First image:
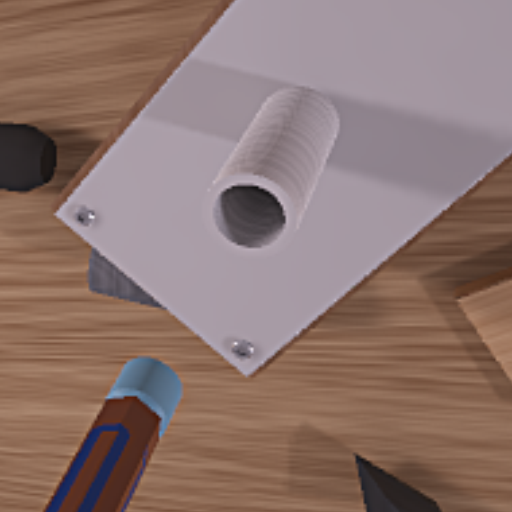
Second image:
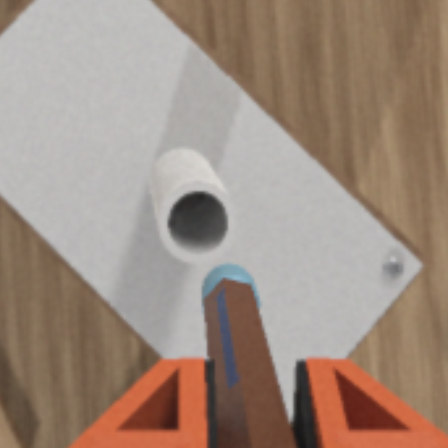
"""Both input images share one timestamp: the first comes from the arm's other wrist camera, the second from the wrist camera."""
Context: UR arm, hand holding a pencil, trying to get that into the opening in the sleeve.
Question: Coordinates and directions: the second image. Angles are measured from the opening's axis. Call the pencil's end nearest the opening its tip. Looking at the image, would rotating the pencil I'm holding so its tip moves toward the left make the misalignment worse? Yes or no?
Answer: No

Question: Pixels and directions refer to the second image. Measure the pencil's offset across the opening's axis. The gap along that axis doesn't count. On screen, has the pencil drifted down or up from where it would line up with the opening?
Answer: Up

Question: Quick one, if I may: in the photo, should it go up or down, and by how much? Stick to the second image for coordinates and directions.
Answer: Down, 1 mm

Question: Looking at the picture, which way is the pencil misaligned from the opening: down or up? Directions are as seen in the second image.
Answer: Up
